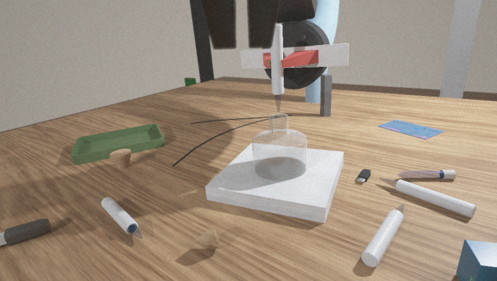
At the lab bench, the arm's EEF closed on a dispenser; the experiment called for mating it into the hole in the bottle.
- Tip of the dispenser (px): (278, 112)
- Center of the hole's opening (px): (278, 116)
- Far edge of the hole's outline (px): (278, 114)
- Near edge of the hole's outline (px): (278, 118)
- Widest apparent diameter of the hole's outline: 14 px
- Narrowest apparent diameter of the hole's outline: 4 px
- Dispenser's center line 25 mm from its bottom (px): (277, 90)
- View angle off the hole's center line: 73°
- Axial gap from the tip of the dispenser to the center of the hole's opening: 6.0 mm
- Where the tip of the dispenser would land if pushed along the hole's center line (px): (278, 117)

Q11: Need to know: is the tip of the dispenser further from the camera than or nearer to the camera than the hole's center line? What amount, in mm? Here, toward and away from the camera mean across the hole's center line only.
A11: Hard to tell from this view: somewhere between 17.0 mm nearer and 0.0 mm. I'd look again from closer, or from another side.

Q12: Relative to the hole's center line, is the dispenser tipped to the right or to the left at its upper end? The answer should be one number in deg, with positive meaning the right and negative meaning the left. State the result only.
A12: 0
